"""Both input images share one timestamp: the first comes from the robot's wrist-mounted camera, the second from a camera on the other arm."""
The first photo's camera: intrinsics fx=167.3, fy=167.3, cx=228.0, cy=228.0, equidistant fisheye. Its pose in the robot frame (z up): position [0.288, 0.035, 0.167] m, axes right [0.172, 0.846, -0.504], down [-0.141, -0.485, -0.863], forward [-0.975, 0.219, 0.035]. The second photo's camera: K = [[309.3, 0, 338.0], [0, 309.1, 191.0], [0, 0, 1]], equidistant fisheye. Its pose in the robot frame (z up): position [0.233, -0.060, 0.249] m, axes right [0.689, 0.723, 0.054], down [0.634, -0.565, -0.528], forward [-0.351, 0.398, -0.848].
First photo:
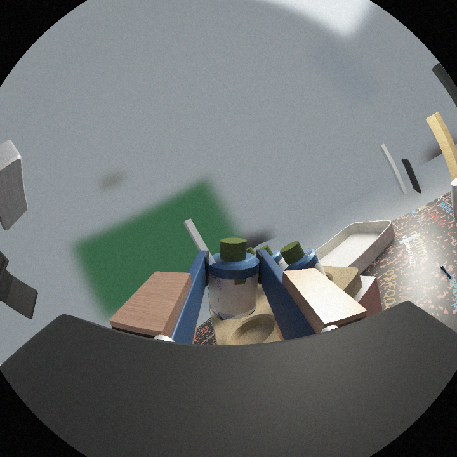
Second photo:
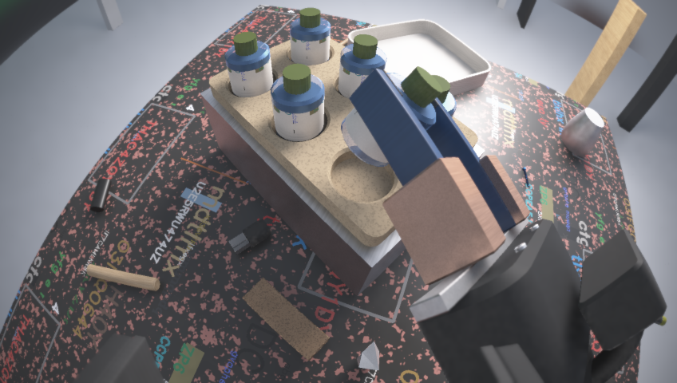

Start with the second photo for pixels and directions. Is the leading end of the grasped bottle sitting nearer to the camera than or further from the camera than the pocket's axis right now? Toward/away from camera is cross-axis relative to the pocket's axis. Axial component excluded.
Further

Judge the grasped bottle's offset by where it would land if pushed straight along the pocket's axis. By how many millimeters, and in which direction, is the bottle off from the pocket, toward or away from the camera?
1.7 mm away from the camera

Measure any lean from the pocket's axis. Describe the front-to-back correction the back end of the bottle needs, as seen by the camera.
Leaning toward the camera

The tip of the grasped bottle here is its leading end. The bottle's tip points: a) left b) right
a
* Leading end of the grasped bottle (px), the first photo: (233, 306)
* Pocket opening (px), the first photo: (249, 331)
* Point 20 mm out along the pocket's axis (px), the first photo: (237, 313)
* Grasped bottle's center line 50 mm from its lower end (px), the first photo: (233, 244)
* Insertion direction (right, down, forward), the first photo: [0.50, 0.86, -0.04]
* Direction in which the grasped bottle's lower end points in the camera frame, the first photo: [0.01, 0.99, 0.15]
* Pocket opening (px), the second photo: (363, 172)
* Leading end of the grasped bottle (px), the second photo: (364, 143)
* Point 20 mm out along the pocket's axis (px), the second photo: (367, 152)
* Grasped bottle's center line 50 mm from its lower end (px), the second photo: (426, 82)
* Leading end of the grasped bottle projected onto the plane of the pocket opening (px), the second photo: (359, 169)
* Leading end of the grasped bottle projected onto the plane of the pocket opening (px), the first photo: (248, 329)

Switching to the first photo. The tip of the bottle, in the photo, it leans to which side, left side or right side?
left

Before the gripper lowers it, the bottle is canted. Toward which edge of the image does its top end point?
Right
